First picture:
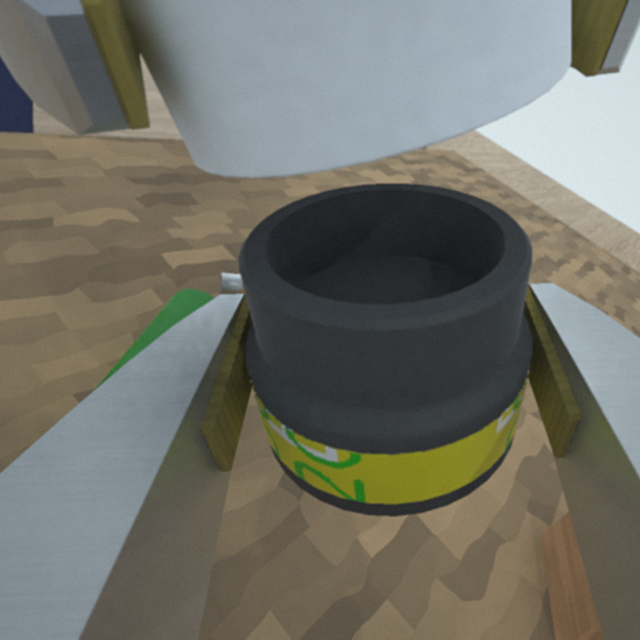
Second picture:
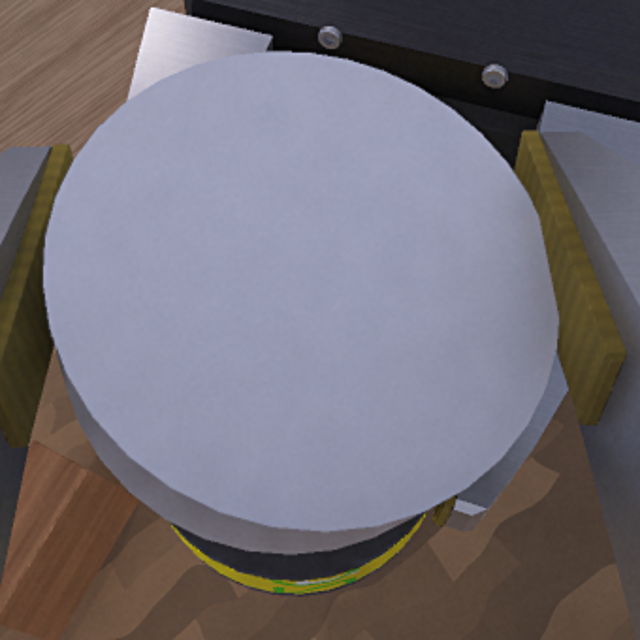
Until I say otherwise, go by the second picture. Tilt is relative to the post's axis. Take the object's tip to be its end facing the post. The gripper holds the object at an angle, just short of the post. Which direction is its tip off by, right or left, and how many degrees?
Left, 10.7 degrees

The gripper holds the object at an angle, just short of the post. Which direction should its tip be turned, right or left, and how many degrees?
Right, 10.7 degrees

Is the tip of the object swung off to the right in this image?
No.

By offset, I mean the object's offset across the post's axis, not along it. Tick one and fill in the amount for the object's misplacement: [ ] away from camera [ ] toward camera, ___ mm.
Toward camera, 3.2 mm

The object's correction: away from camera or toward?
Away from the camera.

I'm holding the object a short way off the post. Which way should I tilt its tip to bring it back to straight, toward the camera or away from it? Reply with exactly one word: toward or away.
toward

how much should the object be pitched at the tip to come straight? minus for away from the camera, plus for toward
+4.3°

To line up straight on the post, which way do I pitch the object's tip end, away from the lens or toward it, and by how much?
Toward the lens, 4.3°
